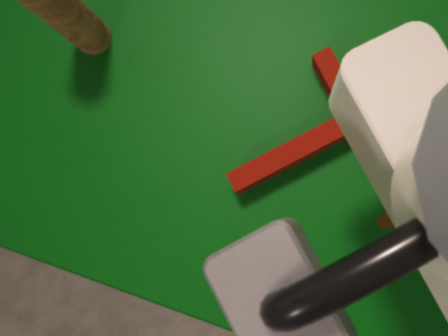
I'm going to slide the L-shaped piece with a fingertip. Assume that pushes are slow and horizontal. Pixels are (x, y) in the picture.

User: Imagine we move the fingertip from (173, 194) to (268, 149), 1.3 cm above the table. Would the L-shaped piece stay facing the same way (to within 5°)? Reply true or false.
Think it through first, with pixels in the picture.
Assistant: In the picture, it goes mostly right.
The center of mass is at (310, 129).
The push's line passes through the center of mass.
Pushing right, through the center of mass, slides it with almost no turn.
Answer: true
